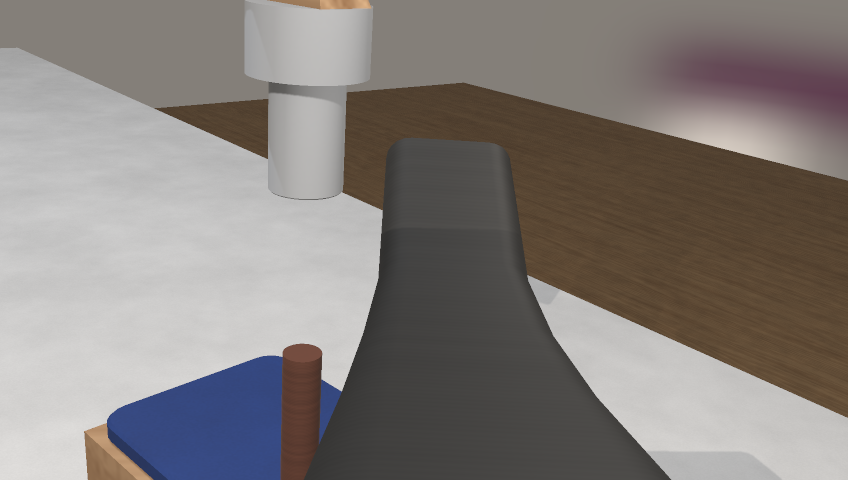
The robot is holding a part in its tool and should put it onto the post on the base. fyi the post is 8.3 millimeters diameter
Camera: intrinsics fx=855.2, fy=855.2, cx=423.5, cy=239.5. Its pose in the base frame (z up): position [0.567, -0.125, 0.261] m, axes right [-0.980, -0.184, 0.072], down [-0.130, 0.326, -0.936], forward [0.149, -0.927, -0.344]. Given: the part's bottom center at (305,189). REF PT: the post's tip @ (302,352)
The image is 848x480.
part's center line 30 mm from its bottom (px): (308,33)
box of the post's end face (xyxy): [282, 343, 322, 362]
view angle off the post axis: 62 degrees
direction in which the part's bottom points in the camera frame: [-0.07, 0.94, 0.34]
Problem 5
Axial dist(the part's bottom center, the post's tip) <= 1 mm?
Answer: no
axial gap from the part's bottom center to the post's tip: 36.0 mm
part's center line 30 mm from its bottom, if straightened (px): (309,33)
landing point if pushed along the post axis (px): (301,352)
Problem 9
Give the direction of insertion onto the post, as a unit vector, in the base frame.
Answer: [0.00, 0.00, -1.00]
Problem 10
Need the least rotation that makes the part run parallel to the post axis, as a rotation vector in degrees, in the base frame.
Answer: [0, 0, 0]
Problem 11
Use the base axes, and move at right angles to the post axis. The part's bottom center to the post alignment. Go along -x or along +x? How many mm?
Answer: -x, 0.2 mm
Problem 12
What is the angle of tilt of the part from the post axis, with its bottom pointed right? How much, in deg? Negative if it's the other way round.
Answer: 0
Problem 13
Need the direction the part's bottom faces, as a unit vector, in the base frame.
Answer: [-0.01, 0.00, -1.00]
